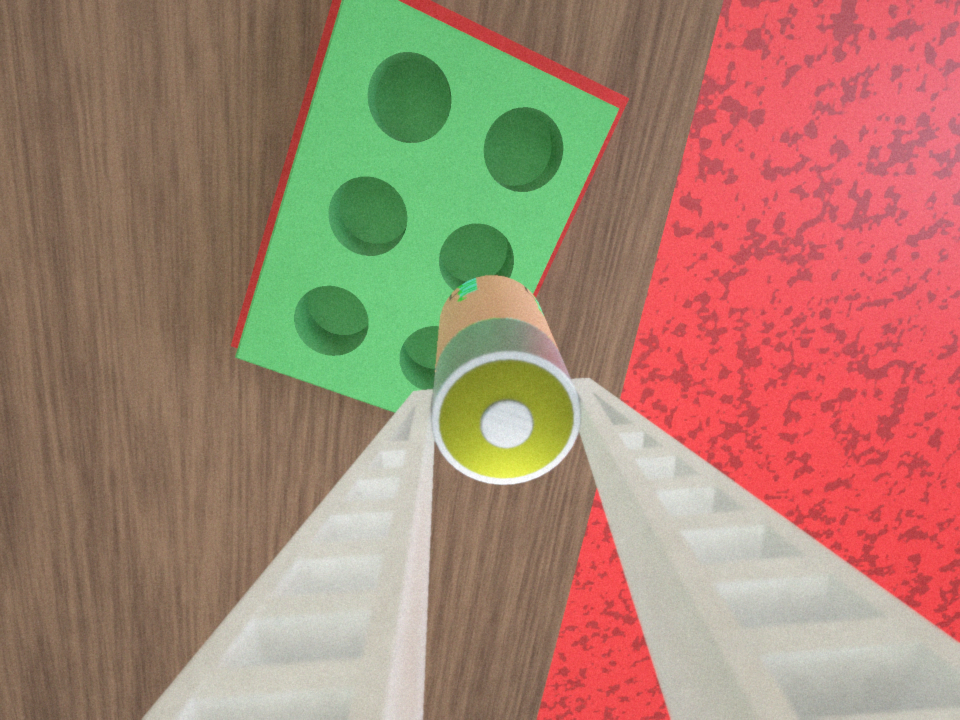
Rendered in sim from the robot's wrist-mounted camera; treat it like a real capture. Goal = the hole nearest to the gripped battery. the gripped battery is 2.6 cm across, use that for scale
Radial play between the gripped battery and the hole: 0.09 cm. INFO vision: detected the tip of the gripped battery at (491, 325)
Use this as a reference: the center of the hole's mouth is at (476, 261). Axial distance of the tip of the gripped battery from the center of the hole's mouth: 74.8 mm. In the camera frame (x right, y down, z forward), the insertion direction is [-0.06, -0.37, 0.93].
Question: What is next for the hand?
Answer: It's lined up and straight, so push it straight in.
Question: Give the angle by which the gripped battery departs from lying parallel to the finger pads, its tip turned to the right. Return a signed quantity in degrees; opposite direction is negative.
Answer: 0
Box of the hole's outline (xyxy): [438, 223, 514, 298]
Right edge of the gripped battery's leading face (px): (542, 325)
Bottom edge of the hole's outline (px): (476, 298)
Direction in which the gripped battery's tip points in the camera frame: [-0.03, -0.39, 0.92]
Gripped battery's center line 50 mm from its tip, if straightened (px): (513, 416)
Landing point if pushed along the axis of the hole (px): (476, 262)
